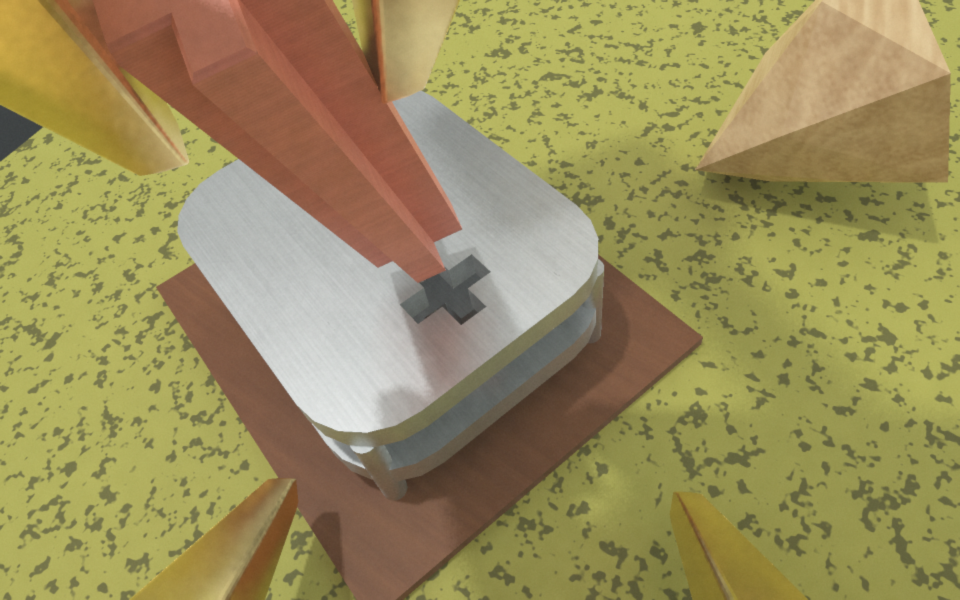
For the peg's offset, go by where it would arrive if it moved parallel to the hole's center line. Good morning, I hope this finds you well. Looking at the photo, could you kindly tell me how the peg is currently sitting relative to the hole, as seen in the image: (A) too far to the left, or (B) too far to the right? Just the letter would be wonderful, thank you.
A
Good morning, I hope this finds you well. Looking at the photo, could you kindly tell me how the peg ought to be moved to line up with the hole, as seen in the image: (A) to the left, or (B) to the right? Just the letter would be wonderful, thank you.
B
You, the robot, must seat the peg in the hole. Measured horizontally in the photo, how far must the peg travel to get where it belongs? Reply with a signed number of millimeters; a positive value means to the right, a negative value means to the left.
+3 mm
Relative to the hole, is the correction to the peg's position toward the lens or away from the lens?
Toward the lens
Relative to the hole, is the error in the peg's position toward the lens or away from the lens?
Away from the lens
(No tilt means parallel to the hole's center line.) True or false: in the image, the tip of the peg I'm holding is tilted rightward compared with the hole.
True
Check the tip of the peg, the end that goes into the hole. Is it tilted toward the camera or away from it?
Away from it
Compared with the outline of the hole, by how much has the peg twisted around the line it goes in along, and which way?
Clockwise, 19°.
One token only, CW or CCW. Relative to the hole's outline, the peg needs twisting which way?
CCW
